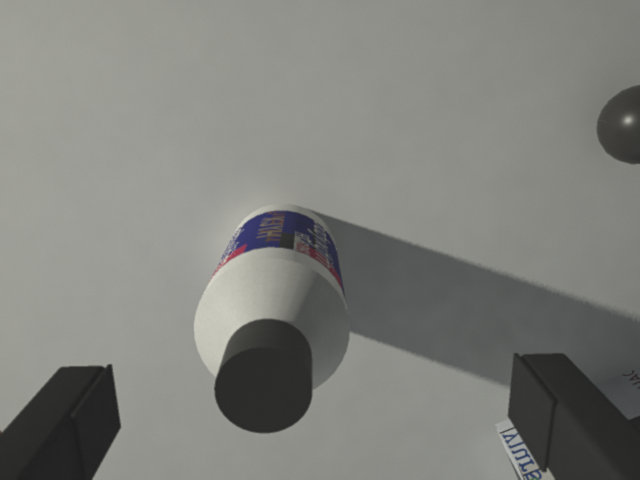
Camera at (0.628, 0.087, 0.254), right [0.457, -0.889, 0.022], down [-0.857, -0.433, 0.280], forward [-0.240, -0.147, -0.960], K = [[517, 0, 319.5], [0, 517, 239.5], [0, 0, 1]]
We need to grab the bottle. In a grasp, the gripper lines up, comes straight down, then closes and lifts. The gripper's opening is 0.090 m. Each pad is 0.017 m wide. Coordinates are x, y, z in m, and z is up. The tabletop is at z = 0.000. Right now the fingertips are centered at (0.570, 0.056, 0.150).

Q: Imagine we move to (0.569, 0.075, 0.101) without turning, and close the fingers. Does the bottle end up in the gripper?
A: No.

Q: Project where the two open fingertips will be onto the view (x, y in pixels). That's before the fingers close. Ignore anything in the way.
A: (112, 286) and (400, 279)

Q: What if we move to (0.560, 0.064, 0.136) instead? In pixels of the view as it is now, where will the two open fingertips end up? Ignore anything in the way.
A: (91, 384) and (442, 374)

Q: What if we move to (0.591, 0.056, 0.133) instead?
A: (172, 289) and (532, 280)

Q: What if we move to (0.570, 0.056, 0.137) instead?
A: (134, 368) and (492, 358)
